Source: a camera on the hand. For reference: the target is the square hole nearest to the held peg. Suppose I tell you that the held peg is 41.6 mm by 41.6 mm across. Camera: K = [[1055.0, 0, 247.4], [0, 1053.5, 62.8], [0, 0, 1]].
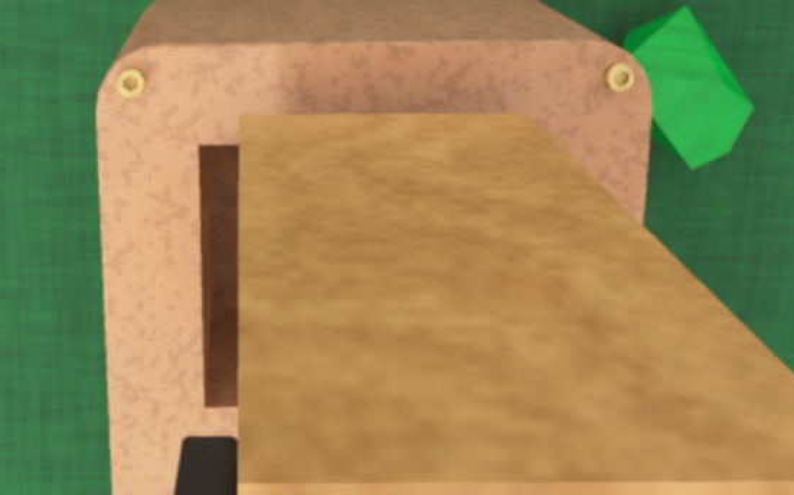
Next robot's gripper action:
Move the held peg 6.7 mm left and 5.7 mm away from the camera. Then guide it straight in.
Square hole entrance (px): (342, 278)
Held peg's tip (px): (380, 249)
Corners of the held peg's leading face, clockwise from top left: (239, 114), (529, 113), (513, 377), (239, 378)
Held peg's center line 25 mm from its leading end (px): (406, 328)
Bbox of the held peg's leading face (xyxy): [239, 113, 529, 378]
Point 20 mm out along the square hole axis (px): (354, 338)
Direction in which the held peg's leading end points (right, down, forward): [-0.01, -0.22, 0.98]
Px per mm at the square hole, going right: 6.5
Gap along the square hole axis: 6.2 mm
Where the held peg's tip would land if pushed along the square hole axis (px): (375, 234)
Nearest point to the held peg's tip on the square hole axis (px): (345, 295)
